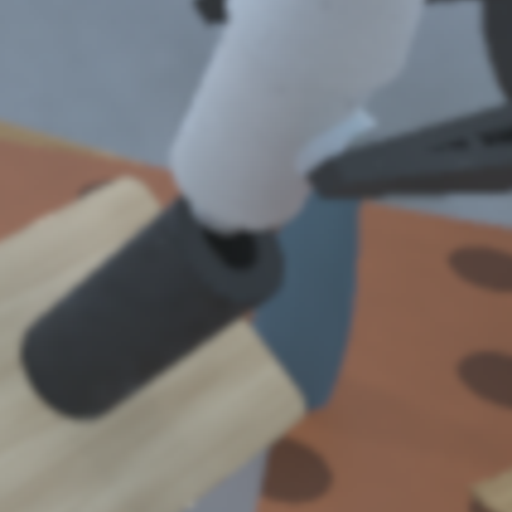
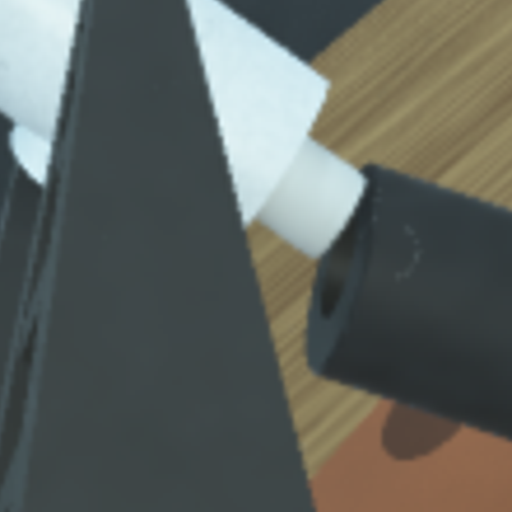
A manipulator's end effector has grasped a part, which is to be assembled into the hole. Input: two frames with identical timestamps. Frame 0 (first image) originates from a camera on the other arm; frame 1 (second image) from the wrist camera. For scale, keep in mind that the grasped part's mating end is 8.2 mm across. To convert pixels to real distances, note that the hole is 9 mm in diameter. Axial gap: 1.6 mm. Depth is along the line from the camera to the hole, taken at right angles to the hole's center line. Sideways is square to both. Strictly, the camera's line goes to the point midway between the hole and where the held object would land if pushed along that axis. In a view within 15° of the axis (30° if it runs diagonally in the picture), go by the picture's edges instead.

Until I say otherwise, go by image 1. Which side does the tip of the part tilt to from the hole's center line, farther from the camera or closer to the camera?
Farther
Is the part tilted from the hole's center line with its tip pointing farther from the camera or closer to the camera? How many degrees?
7° farther
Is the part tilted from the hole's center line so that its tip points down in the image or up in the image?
Down
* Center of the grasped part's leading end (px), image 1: (219, 208)
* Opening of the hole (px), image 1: (230, 241)
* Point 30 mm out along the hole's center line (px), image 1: (381, 122)
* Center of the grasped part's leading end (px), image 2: (338, 217)
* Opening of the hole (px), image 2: (338, 265)
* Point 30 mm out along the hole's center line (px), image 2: (9, 154)
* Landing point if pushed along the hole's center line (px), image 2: (356, 223)
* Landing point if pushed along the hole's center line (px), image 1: (212, 213)
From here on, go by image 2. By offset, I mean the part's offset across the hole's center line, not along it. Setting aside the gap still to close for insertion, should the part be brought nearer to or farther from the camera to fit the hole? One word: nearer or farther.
farther
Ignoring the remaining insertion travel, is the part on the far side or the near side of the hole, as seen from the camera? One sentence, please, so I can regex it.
It is on the near side.
